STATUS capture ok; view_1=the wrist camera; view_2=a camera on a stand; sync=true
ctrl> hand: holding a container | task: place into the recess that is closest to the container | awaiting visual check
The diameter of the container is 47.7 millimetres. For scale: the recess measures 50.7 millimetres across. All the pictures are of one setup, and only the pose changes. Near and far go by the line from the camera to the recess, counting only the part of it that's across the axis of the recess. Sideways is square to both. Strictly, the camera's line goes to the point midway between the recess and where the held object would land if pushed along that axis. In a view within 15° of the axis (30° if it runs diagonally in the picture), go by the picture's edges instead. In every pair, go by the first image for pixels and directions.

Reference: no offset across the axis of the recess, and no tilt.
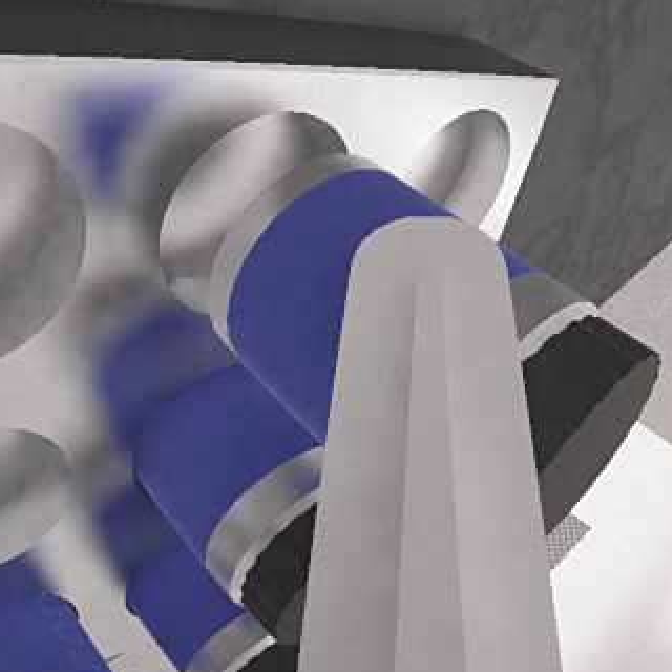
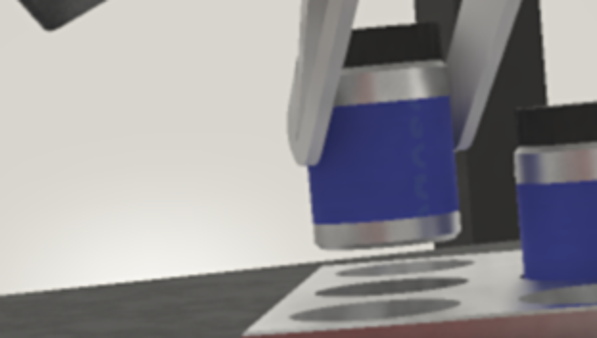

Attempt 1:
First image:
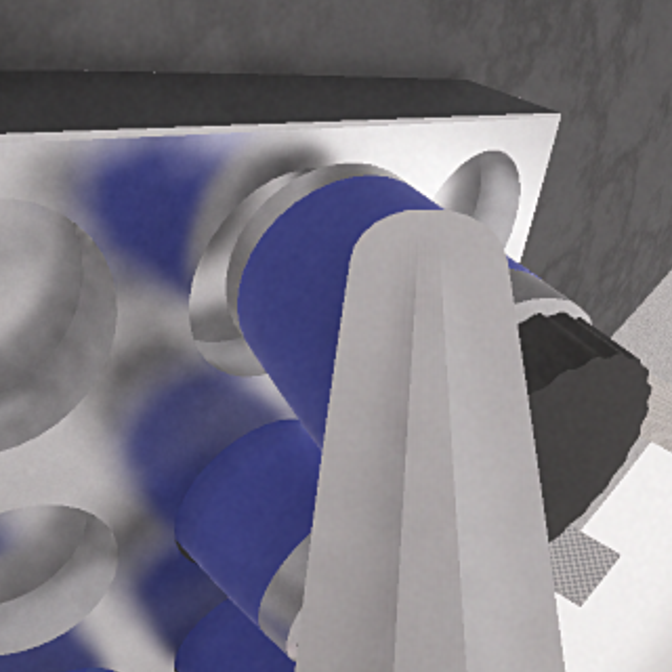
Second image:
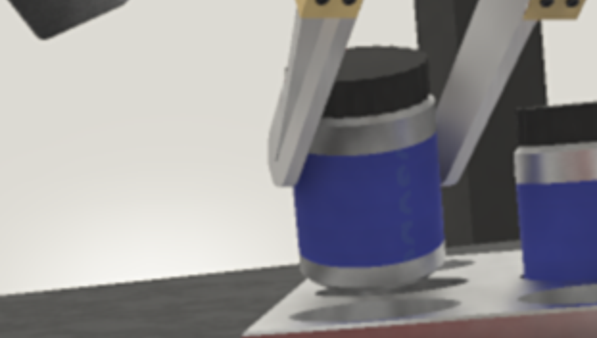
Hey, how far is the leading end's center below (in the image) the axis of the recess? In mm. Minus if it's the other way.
-7.6
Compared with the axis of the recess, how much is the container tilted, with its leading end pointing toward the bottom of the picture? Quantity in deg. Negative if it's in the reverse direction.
-10
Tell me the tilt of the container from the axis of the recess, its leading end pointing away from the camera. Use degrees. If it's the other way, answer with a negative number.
+11
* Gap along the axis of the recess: 6.3 mm

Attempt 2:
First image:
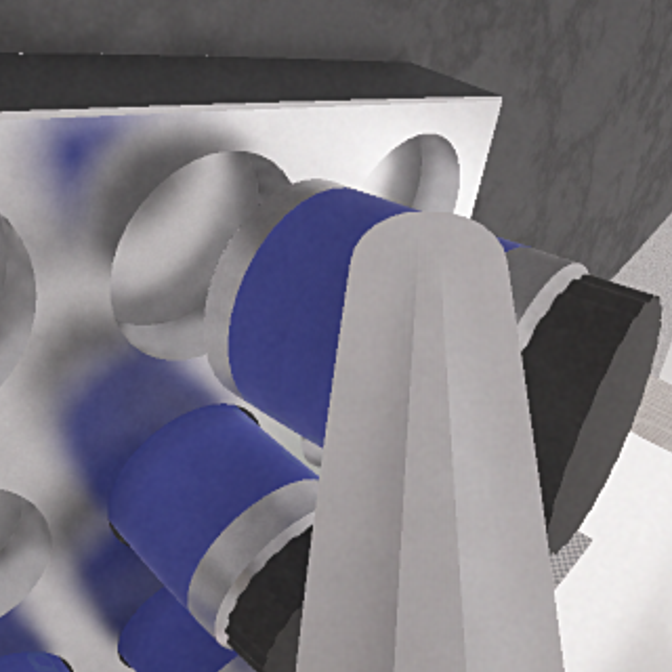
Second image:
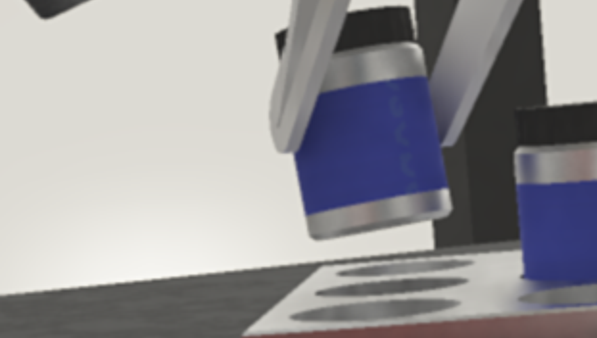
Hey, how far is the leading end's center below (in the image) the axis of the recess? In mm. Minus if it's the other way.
-4.6
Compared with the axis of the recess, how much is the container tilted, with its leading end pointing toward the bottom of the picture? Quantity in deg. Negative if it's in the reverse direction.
+7
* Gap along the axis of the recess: 18.8 mm

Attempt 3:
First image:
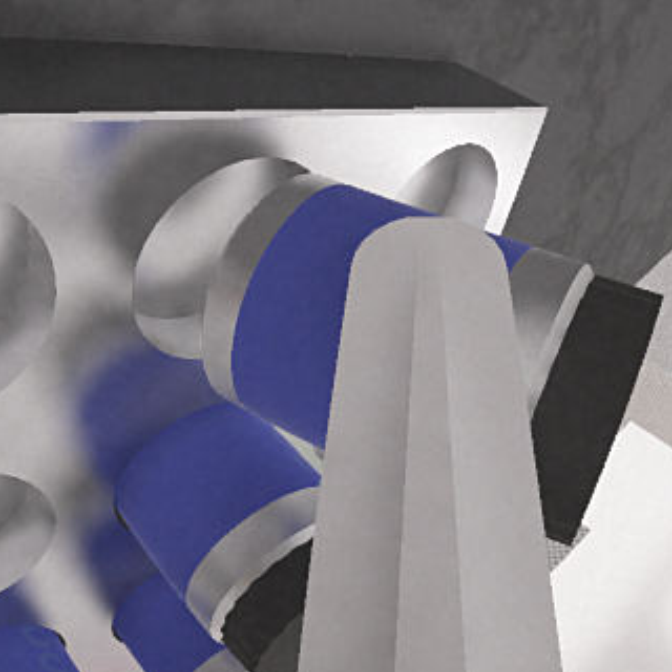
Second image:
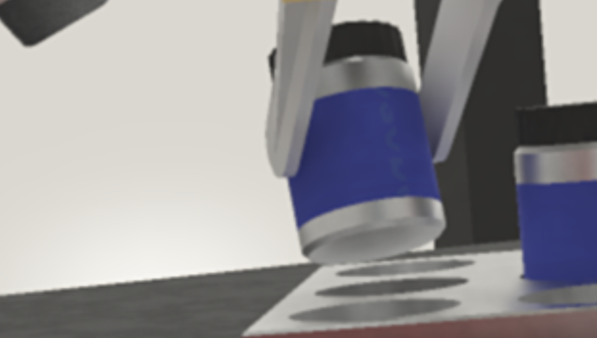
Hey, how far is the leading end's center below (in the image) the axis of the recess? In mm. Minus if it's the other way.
-1.7
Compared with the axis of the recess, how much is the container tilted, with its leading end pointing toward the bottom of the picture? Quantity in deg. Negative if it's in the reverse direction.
+17
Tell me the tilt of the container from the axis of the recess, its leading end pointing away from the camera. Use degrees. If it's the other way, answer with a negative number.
-7
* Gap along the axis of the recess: 14.2 mm

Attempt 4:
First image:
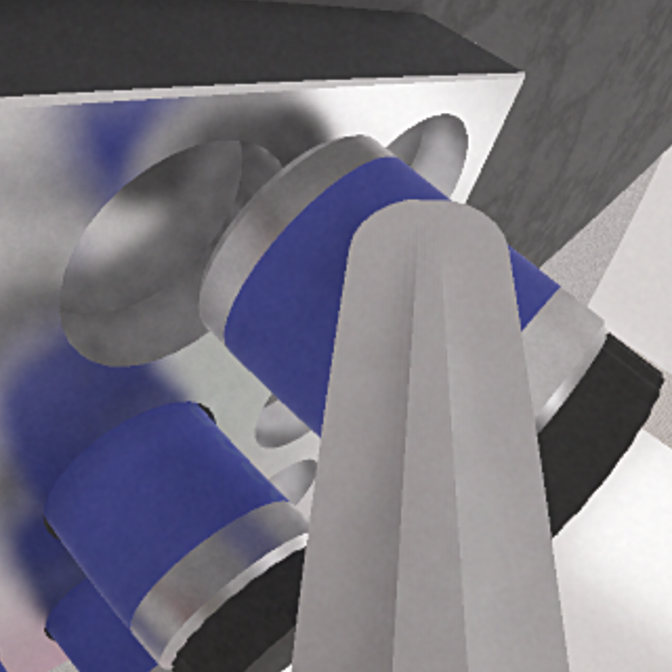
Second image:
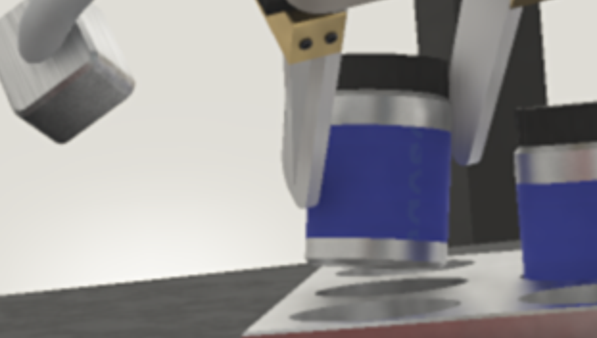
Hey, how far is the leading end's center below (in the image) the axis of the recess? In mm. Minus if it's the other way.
-17.8
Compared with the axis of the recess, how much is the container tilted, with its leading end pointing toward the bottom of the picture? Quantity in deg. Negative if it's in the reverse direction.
0
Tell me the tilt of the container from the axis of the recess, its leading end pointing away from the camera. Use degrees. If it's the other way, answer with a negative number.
-9
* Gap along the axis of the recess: 5.2 mm
